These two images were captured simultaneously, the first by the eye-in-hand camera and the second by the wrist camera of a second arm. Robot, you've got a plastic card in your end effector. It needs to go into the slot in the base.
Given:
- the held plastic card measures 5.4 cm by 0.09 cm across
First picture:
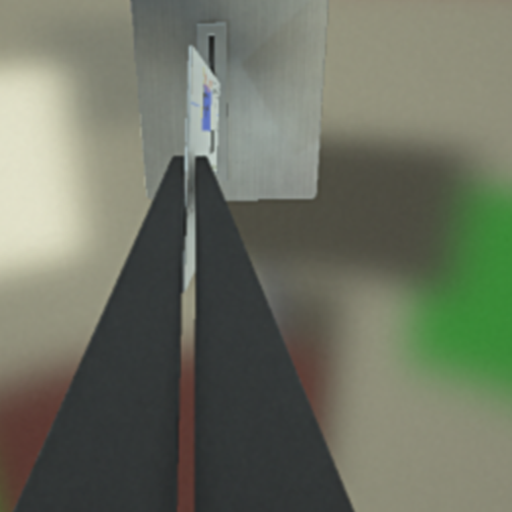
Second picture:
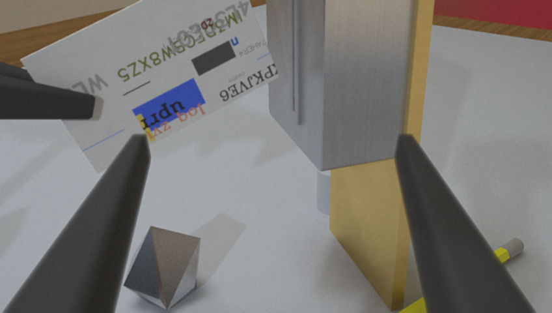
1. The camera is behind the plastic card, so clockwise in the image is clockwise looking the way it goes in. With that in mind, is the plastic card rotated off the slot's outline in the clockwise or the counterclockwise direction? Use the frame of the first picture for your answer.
It's rotated off in the clockwise direction.
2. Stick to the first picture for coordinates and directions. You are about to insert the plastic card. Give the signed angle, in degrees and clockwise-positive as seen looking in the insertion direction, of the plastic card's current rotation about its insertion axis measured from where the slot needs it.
+2°
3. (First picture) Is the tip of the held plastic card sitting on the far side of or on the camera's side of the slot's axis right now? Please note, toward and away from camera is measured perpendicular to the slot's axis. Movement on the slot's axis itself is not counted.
Far side
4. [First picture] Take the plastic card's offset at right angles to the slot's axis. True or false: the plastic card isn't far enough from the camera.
False
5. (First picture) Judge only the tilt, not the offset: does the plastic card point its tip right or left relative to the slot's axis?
Right
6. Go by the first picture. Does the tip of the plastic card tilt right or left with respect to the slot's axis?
Right
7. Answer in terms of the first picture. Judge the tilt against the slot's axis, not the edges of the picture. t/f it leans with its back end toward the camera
true
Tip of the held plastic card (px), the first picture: [215, 156]
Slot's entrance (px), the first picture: [213, 107]
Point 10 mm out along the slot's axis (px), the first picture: [212, 115]
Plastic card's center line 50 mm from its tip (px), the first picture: [202, 163]
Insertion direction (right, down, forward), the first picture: [0.05, -0.42, 0.91]
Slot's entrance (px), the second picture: [292, 51]
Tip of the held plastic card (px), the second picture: [257, 20]
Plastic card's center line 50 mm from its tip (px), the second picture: [146, 77]
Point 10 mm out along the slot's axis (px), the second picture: [270, 53]
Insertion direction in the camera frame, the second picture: [0.95, -0.16, 0.28]
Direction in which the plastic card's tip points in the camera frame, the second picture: [0.86, -0.48, 0.15]
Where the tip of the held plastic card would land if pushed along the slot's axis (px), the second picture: [291, 17]
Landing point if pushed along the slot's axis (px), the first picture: [216, 141]
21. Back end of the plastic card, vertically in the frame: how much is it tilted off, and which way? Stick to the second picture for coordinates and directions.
21°, down
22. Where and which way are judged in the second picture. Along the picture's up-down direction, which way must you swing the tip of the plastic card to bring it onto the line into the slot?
Downward
